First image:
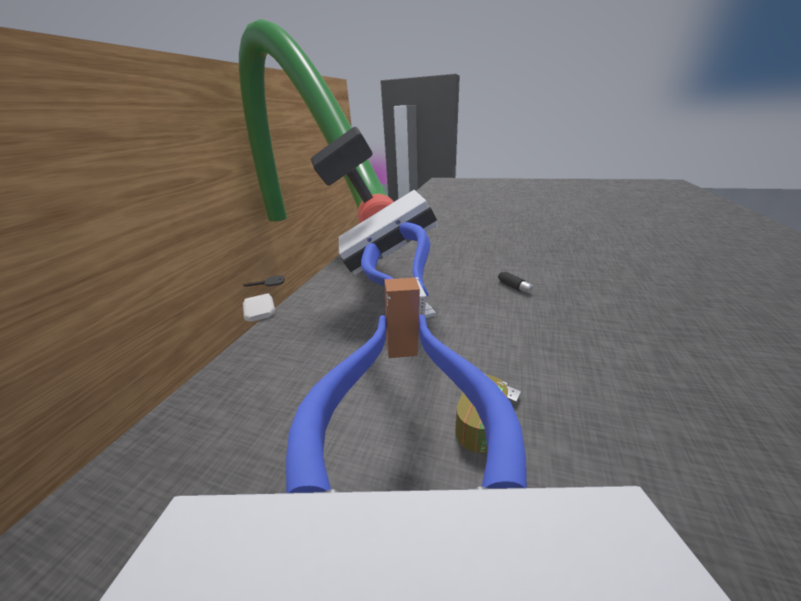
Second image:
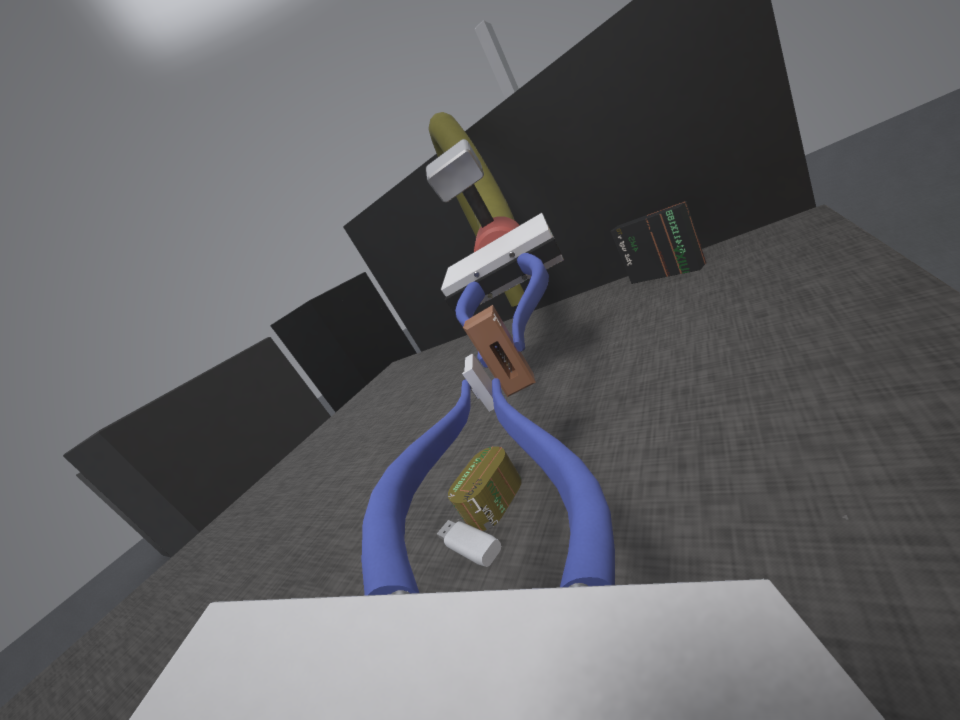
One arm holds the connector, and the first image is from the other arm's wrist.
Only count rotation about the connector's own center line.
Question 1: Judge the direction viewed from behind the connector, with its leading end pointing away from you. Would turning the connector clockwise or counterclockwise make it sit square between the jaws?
Clockwise
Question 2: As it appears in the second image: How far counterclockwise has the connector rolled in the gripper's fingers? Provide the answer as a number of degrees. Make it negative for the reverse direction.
30
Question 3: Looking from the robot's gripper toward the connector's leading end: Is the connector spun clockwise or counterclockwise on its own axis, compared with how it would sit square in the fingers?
Counterclockwise
